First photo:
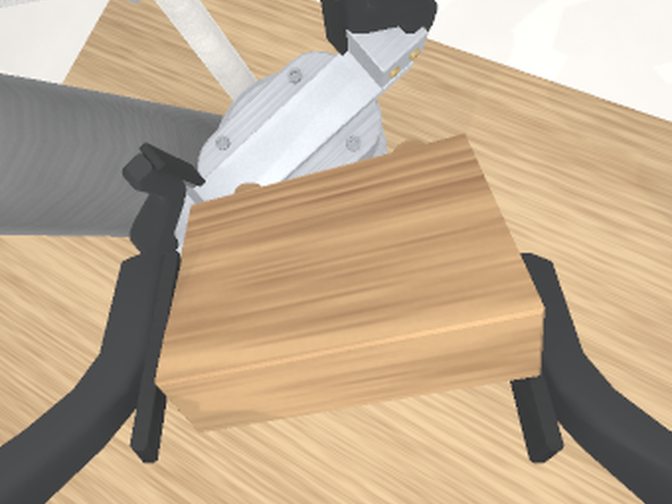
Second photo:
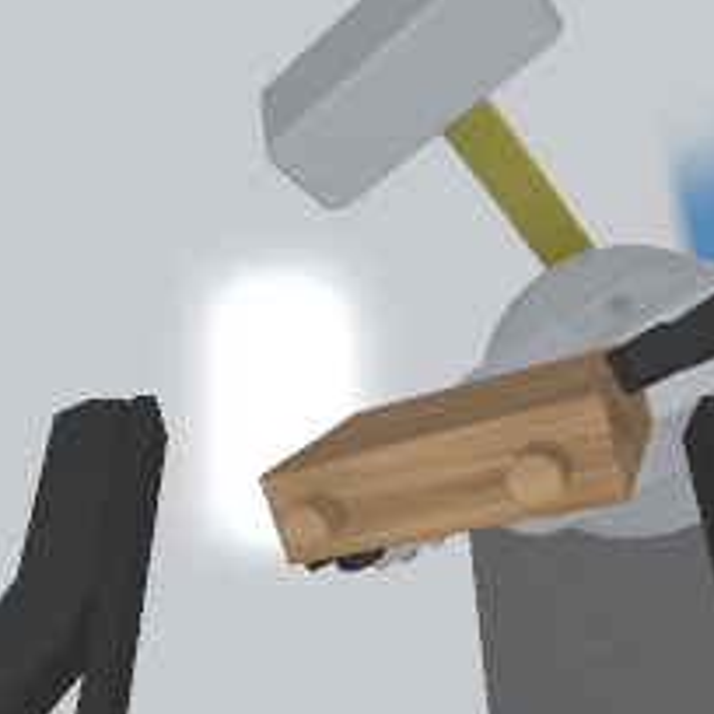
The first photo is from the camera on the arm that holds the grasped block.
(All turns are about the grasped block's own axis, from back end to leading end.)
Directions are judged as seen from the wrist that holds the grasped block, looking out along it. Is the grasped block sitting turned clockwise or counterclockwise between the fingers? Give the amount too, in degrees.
counterclockwise, 17°
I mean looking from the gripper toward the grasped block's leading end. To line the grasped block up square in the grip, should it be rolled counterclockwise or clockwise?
clockwise
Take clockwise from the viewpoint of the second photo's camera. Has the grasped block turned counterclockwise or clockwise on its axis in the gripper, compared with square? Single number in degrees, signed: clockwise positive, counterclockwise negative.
17
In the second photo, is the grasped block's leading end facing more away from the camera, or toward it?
toward
